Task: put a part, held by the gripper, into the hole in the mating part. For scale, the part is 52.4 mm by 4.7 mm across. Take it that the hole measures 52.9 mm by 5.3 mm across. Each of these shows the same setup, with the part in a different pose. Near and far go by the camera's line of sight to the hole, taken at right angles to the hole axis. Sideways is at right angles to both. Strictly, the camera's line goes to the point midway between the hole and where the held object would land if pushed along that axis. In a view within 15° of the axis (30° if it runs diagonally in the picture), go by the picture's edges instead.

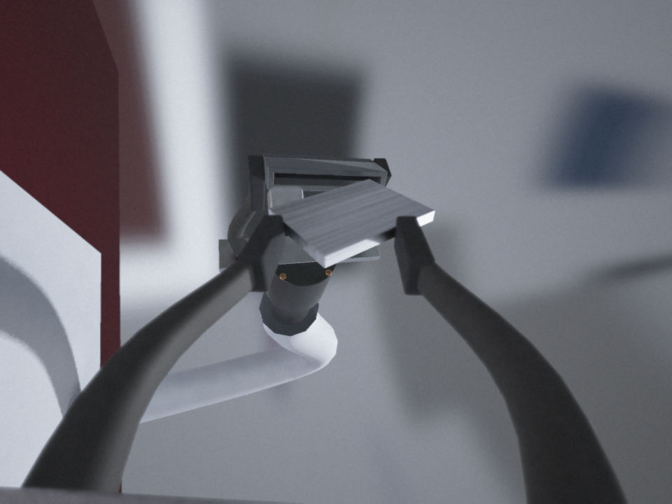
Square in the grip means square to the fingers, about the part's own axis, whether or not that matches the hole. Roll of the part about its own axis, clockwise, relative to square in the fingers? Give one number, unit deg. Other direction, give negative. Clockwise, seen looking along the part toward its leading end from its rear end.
2
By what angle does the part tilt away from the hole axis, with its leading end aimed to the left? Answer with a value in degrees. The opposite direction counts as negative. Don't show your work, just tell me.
20
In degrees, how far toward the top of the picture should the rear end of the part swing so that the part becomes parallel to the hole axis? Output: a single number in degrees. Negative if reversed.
2
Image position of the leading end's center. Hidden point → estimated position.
(323, 197)

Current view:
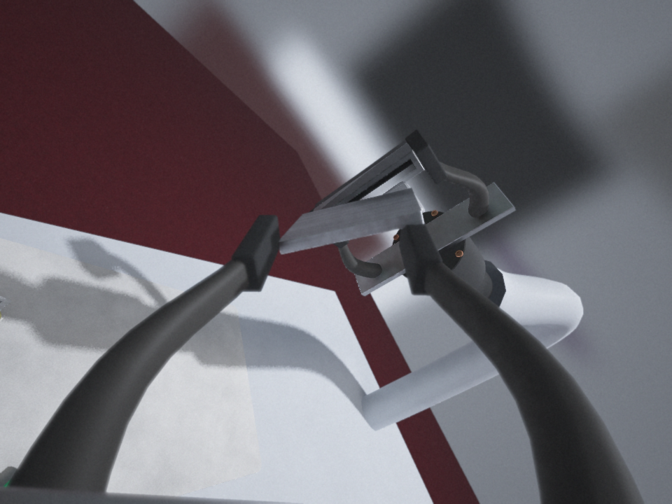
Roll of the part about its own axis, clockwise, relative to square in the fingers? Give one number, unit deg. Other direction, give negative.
-15
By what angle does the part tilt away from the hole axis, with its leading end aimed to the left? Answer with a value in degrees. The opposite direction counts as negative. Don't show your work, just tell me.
-5
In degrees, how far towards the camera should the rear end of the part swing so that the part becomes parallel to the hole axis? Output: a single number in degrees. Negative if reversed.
-8
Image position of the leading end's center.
(356, 206)

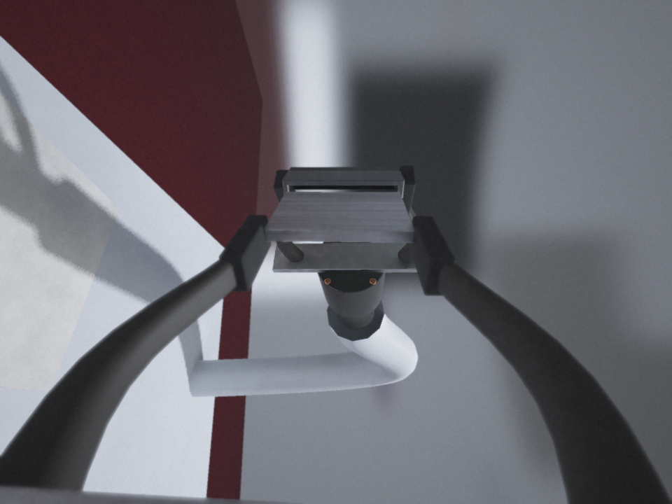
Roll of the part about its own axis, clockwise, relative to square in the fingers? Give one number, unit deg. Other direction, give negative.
0
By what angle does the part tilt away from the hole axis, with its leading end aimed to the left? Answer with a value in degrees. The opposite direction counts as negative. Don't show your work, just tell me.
0
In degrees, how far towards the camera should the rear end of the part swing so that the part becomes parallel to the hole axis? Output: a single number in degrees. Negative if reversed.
0
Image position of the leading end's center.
(342, 196)

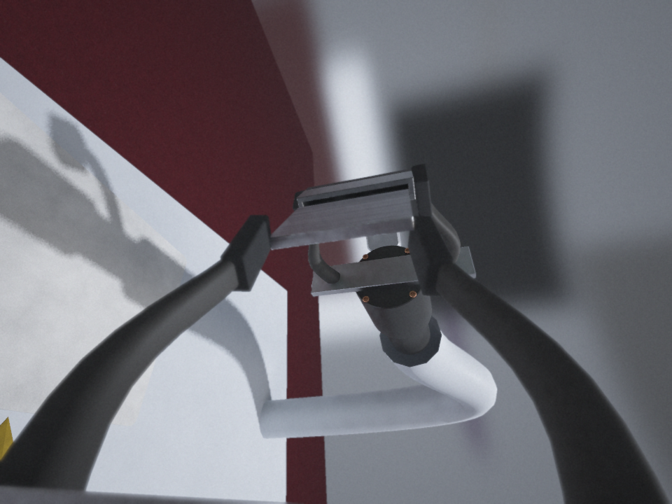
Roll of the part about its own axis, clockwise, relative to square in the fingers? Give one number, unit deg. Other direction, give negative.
-12
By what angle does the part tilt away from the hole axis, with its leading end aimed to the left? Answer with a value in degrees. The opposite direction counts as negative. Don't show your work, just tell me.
0
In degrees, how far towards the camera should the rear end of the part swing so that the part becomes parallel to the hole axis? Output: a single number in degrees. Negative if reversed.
0
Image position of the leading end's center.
(351, 203)

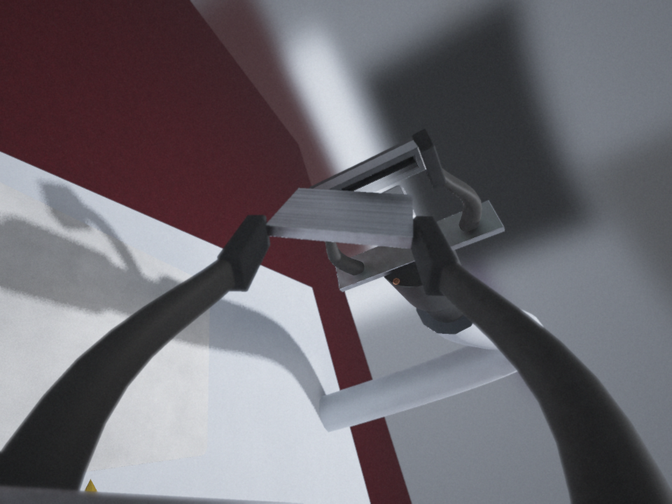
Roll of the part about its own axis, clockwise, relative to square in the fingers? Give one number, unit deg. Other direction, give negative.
0
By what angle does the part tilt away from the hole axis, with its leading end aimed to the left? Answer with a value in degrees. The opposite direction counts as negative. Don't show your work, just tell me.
-7
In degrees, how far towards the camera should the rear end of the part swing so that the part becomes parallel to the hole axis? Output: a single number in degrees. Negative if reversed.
2
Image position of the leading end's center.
(353, 196)

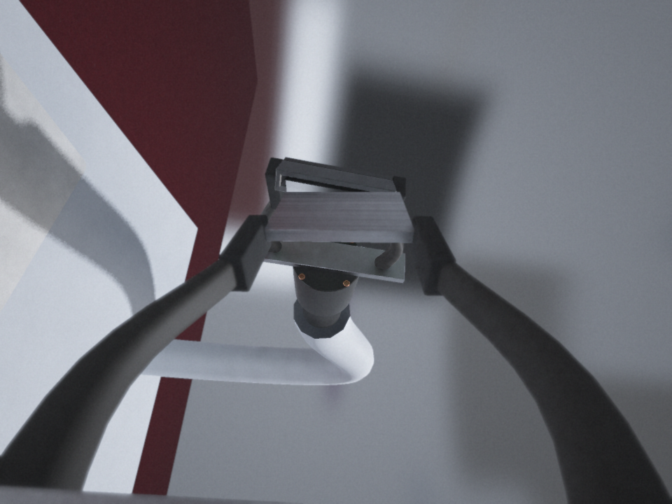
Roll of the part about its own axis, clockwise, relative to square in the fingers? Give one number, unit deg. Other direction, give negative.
0
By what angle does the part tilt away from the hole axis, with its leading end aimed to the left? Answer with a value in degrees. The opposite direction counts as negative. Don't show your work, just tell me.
0
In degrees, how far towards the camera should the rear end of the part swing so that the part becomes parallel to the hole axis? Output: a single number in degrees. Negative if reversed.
0
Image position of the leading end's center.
(342, 196)
